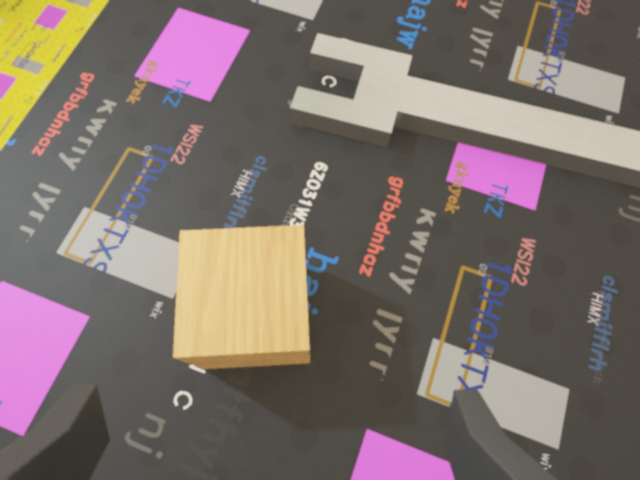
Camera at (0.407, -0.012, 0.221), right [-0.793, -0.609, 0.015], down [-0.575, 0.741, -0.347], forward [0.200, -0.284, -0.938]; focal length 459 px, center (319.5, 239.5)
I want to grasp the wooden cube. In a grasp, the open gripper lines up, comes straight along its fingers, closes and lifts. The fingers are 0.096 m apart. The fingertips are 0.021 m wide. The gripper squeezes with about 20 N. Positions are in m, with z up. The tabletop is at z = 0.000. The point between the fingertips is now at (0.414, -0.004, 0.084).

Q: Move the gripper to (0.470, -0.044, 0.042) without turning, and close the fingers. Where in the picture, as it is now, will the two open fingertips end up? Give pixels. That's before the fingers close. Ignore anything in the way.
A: (123, 243) and (355, 247)

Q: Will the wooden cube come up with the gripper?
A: Yes.

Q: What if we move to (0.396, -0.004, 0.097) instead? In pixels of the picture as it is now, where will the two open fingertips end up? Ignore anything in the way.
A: (130, 462) and (522, 467)

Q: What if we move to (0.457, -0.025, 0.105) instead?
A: (15, 241) and (374, 247)
